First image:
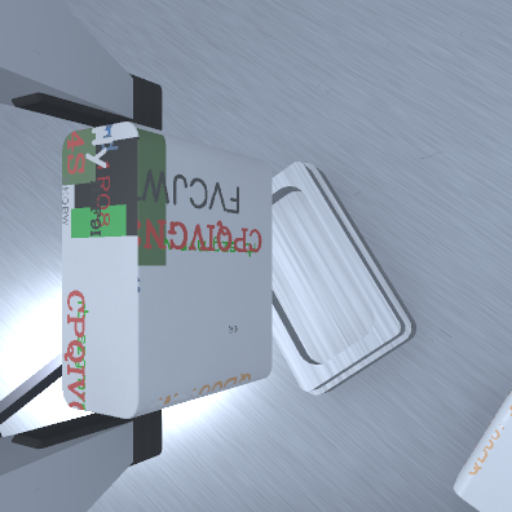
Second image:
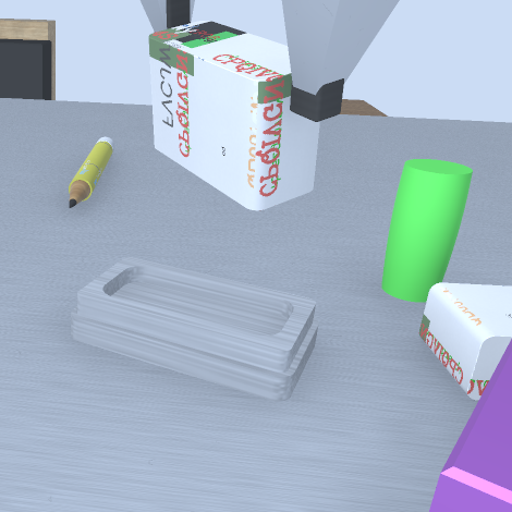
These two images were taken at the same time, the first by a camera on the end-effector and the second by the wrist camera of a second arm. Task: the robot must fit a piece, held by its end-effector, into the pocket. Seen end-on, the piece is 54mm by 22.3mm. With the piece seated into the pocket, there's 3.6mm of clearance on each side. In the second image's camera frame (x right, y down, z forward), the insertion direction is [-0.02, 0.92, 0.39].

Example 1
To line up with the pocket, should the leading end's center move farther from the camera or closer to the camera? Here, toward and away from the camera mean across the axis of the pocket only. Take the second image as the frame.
farther
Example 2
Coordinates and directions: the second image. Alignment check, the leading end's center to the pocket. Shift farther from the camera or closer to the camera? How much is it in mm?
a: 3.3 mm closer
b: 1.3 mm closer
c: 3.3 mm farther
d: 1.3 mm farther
d
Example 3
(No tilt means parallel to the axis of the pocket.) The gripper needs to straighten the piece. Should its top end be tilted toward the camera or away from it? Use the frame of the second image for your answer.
away
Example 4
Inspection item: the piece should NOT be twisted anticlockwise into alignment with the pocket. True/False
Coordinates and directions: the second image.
False
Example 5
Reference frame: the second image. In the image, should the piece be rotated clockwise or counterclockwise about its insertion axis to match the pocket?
counterclockwise
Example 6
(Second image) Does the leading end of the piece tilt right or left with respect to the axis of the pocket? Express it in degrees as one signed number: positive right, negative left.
5
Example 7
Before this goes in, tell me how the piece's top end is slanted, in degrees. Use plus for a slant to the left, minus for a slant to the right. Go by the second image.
+5°
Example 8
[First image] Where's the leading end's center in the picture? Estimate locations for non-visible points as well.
(237, 269)
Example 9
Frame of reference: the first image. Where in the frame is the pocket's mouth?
(302, 272)
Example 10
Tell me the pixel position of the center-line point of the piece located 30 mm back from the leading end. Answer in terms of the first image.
(128, 269)
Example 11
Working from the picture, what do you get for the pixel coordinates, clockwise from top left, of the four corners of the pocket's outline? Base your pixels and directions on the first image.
(229, 225), (294, 178), (382, 325), (309, 372)
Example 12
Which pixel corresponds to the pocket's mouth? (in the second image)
(196, 297)
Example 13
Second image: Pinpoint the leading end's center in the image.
(227, 165)
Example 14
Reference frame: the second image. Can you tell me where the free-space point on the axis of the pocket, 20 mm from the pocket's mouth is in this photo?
(201, 241)
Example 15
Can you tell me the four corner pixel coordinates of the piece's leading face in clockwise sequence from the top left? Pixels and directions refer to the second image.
(150, 145), (206, 127), (319, 188), (254, 213)
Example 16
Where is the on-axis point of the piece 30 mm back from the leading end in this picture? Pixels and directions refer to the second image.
(229, 69)
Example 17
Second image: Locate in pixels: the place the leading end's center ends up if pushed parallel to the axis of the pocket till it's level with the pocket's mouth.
(212, 300)
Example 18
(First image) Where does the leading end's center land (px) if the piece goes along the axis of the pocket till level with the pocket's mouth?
(310, 285)
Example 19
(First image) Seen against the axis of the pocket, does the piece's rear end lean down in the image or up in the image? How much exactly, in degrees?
down, 10°
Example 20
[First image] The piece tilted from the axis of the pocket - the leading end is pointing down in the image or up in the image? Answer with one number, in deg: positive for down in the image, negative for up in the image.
-10
